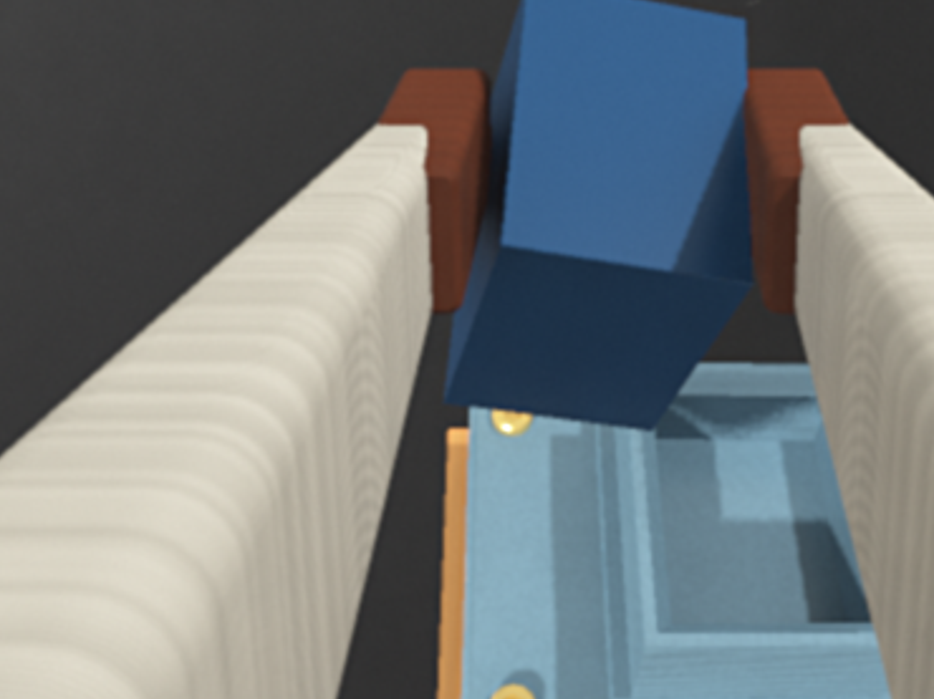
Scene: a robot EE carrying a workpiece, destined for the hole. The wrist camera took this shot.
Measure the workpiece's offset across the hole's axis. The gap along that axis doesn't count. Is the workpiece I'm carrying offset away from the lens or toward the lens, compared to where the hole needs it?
It's offset toward the lens.
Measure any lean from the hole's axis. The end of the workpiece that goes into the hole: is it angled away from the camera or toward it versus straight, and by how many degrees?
Away from the camera, 8°
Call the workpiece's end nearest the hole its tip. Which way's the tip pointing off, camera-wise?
Away from the camera.
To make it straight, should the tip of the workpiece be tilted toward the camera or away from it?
The tip should be tilted 8° toward the camera.
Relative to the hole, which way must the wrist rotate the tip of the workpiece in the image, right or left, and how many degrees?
Right, 10 degrees
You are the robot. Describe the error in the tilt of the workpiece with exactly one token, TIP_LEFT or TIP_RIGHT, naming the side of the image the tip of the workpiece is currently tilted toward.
TIP_LEFT
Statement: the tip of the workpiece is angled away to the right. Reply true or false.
false
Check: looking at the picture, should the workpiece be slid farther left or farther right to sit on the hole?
Farther right
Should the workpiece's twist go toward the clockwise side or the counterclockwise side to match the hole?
counterclockwise
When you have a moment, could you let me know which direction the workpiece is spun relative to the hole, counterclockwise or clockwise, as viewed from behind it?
Clockwise
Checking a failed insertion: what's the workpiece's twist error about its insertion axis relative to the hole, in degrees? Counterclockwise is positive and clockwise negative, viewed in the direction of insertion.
-3°
